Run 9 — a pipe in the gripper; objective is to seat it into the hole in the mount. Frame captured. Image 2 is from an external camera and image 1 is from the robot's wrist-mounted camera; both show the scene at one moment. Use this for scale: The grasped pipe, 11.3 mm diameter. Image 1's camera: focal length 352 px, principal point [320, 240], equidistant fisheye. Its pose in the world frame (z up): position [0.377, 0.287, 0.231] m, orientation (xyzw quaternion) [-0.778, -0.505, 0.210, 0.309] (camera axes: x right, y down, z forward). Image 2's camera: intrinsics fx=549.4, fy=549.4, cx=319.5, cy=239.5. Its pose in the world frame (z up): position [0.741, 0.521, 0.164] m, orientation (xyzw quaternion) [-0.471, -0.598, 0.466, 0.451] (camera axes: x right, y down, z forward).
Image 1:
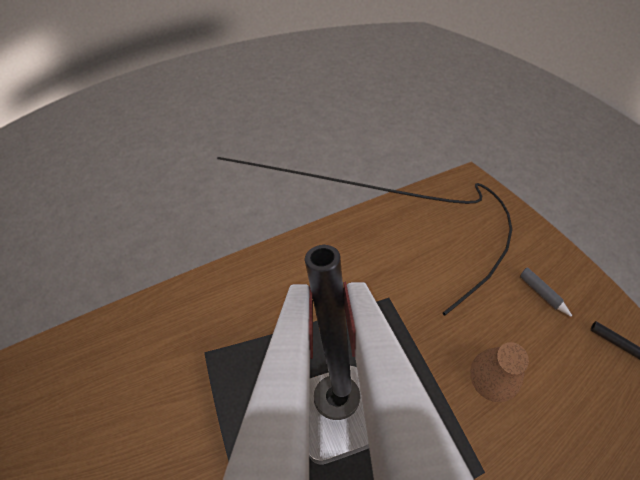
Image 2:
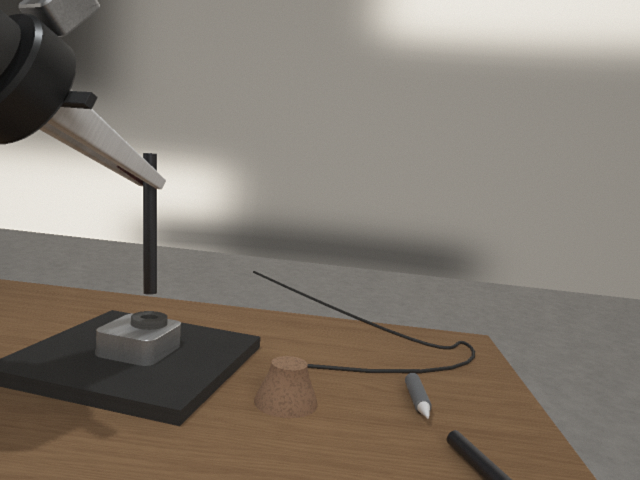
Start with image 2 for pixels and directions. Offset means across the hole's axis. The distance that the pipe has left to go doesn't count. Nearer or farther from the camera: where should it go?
farther
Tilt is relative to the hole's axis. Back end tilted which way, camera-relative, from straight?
Away from the camera.
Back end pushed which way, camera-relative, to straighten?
Toward the camera.
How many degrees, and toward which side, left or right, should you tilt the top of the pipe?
3 degrees, right
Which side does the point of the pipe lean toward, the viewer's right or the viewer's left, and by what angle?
The viewer's right, 3°
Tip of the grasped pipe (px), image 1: [341, 388]
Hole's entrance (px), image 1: [337, 395]
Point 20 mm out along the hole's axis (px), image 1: [338, 385]
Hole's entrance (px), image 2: [149, 316]
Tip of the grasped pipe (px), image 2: [150, 293]
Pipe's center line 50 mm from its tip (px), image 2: [150, 234]
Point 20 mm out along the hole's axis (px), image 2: [150, 293]
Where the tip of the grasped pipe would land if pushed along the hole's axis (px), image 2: [148, 317]
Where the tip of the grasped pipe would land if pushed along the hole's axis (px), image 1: [340, 399]
